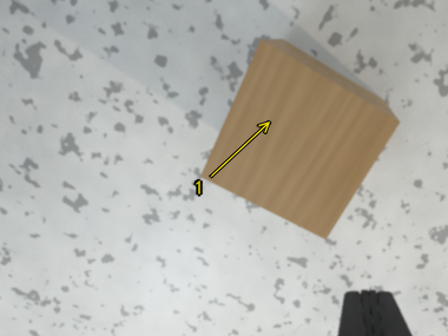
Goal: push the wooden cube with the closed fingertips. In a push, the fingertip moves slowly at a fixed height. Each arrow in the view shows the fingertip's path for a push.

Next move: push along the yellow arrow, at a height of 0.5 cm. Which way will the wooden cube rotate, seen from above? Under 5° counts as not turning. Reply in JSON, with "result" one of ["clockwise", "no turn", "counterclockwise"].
{"result": "clockwise"}
